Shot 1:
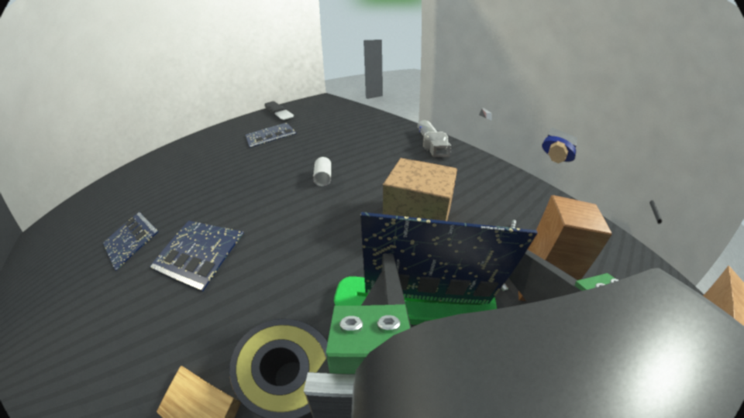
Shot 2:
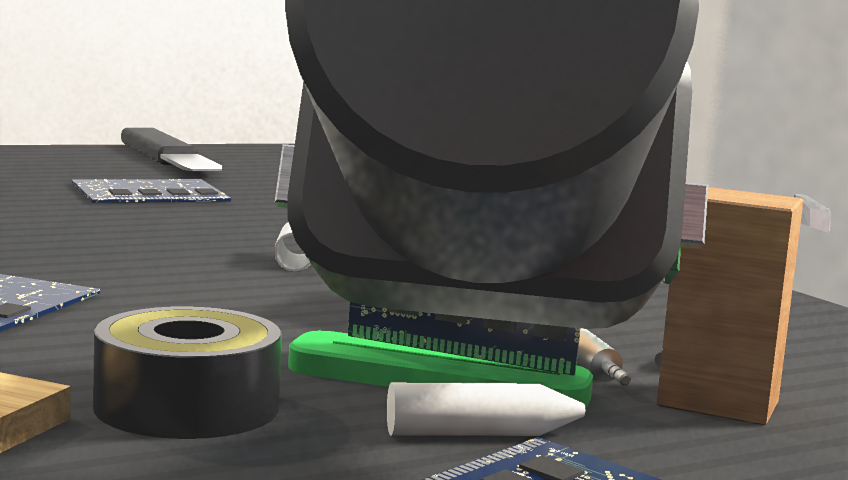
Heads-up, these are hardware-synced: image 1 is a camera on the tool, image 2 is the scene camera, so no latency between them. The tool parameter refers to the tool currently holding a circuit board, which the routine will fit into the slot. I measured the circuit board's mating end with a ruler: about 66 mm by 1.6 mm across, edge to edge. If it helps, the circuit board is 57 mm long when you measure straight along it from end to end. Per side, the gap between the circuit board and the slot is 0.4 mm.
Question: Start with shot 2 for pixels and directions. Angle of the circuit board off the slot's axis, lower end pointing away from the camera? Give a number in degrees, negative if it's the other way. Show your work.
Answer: If it were straight, the circuit board would be seen about 74° from end-on
It's seen about 69° from end-on
Its top leans 74 - 69 = 5° toward the camera, so its lower end points away from the camera
Final answer: 5
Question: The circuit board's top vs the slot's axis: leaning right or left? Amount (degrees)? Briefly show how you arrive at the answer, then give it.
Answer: Lower end at (459, 354)
10 mm back along its center line: (462, 321)
If it were straight, that would be at (461, 320)
The difference has a component of 0.5 px right
At about 3.57 px/mm, that's 0.5 / 3.57 = 0.1 mm
Its top leans asin(0.1 / 10) = 1° that way, so its lower end points left
Final answer: right, 1 degree
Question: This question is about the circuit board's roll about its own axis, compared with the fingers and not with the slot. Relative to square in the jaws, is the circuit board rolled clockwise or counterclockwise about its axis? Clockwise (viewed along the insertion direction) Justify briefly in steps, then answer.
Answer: Across its lower end, its midline runs from (352, 336) to (570, 374)
Square in the fingers, that would run from (347, 343) to (572, 366)
So it's rolled about 10° clockwise
Final answer: clockwise
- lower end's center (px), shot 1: (428, 298)
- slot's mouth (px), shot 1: (419, 299)
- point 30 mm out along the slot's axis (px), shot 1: (427, 263)
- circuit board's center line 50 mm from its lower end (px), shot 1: (450, 235)
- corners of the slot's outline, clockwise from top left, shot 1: (357, 291), (480, 301), (480, 304), (357, 295)
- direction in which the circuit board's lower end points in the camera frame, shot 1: [0.01, 0.73, 0.69]
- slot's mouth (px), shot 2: (443, 357)
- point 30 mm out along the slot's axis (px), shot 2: (450, 253)
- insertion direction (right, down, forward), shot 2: [-0.07, 0.98, 0.20]
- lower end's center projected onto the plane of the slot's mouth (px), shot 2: (459, 359)
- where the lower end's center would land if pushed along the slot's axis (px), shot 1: (428, 300)
